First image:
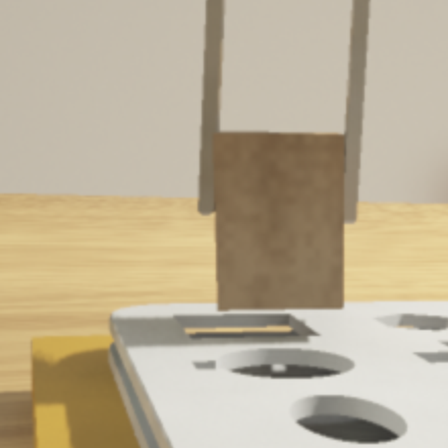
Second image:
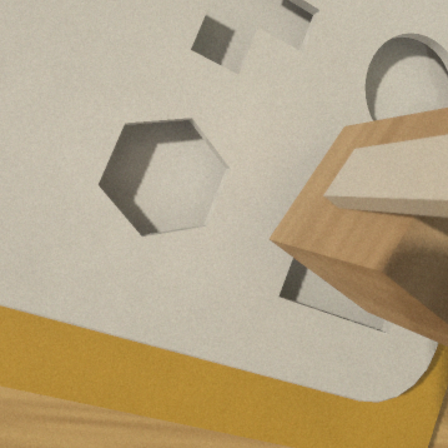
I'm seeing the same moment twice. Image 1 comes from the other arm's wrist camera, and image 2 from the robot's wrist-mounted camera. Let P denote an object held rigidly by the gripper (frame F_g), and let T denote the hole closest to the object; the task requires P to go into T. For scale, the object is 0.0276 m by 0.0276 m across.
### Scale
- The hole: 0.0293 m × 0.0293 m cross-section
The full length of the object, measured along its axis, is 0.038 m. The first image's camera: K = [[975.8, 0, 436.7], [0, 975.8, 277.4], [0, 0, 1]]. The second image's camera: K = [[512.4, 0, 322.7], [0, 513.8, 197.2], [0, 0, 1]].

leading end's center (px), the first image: (281, 298)
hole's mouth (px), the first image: (244, 324)
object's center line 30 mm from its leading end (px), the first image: (279, 169)
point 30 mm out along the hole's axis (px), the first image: (248, 198)
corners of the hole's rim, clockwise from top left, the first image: (172, 314), (289, 313), (321, 335), (191, 338)
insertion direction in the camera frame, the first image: [-0.06, 0.99, 0.13]
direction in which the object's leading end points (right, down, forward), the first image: [-0.01, 0.99, 0.16]
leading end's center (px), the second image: (355, 220)
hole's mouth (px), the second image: (359, 253)
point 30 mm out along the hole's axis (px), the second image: (442, 275)
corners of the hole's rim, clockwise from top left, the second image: (326, 167), (429, 216), (389, 334), (278, 296)
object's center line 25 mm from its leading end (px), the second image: (434, 231)
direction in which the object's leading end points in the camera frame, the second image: [-0.46, -0.03, 0.89]
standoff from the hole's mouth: 7.2 mm
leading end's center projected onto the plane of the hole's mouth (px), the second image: (340, 218)
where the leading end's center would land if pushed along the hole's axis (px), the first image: (280, 328)
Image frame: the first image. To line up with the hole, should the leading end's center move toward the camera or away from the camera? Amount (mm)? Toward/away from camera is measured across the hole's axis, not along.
away, 3.8 mm
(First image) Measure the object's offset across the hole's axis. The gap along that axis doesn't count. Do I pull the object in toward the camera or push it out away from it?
Push it out away from the camera, 3.8 mm.
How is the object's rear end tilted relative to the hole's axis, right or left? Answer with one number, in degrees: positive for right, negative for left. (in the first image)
-3
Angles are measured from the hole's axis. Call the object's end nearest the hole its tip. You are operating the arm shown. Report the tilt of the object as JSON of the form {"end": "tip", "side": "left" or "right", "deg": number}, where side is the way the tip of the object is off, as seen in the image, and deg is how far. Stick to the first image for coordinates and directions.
{"end": "tip", "side": "right", "deg": 3}
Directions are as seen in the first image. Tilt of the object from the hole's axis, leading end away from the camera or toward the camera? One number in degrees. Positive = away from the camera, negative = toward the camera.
+1
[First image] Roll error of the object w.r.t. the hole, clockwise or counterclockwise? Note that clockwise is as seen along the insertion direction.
clockwise
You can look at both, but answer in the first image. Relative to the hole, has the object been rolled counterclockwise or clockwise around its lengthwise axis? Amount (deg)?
clockwise, 14°
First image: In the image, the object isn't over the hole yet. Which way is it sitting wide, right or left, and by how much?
Right, 8.4 mm
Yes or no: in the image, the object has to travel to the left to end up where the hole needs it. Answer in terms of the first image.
Yes
